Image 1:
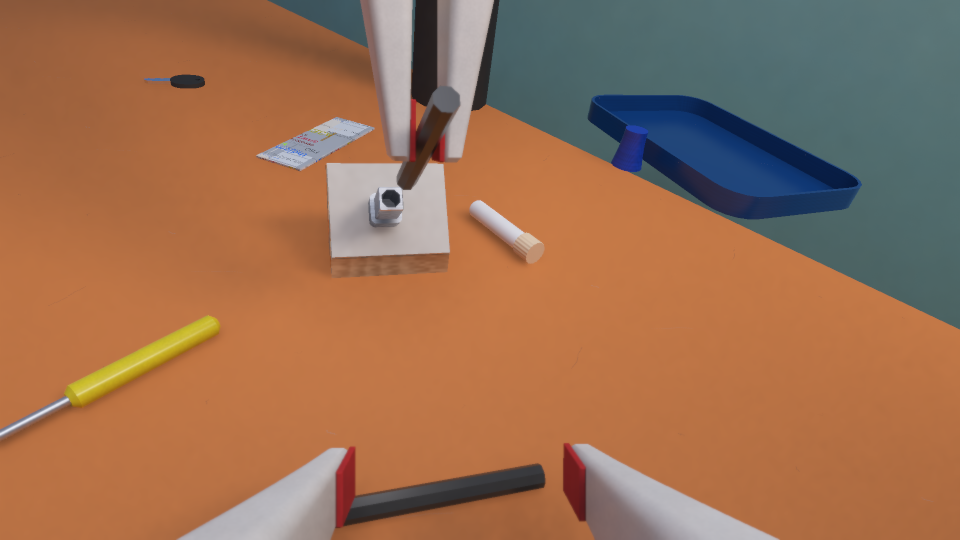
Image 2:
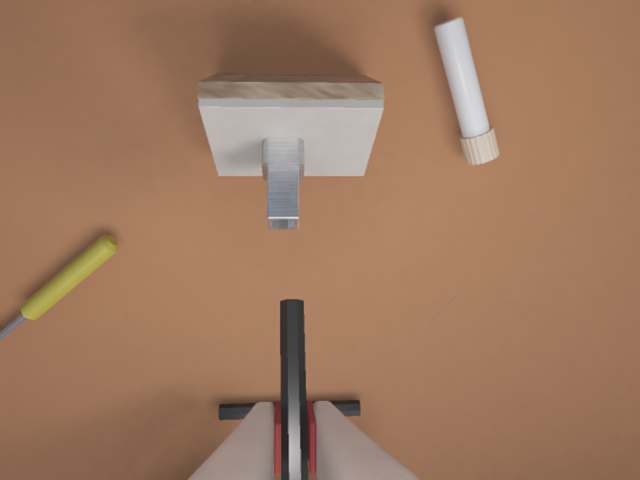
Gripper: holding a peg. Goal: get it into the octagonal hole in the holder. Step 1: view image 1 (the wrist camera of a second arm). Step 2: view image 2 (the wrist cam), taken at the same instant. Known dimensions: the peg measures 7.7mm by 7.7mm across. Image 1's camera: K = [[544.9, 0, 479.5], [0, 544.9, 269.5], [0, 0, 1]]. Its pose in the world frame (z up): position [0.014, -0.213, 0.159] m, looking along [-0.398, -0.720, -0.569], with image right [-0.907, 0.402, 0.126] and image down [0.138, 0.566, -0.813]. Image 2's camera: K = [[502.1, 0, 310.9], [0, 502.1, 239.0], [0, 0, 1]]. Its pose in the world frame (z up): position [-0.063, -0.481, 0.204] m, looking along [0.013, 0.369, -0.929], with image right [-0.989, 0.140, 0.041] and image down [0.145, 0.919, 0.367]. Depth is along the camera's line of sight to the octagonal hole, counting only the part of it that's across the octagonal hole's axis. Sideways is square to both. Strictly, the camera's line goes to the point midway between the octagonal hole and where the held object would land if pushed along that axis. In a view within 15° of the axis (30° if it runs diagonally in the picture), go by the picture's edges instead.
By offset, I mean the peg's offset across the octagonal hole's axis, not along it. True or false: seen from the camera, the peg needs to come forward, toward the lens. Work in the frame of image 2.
False

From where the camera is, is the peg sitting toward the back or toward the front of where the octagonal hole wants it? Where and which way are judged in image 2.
front

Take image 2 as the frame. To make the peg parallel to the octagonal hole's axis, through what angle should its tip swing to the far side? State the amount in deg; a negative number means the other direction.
-3

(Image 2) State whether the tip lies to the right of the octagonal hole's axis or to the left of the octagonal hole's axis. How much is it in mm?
2.8 mm right

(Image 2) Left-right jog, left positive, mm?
2.8 mm
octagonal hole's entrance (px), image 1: (391, 198)
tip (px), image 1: (406, 180)
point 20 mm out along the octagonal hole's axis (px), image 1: (396, 187)
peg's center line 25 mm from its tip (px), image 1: (417, 158)
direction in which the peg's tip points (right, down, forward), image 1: [-0.28, 0.16, 0.95]
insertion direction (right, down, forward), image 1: [-0.28, 0.11, 0.95]
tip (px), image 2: (291, 302)
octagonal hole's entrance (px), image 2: (283, 224)
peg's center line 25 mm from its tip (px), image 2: (293, 381)
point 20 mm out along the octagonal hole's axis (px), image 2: (283, 280)
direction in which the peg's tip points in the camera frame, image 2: [-0.03, -0.92, 0.39]
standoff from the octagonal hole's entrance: 27.5 mm
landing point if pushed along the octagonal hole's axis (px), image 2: (291, 223)
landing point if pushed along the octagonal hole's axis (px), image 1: (397, 196)

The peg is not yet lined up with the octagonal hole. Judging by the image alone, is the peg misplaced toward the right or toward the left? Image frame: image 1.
Toward the right

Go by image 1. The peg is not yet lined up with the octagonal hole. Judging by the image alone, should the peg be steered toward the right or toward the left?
Toward the left

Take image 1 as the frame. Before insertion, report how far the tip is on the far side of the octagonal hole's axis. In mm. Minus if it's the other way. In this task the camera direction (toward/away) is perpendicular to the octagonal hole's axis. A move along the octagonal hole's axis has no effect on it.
2.2

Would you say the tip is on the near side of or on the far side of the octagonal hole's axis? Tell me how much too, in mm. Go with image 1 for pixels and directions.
2.2 mm to the far side
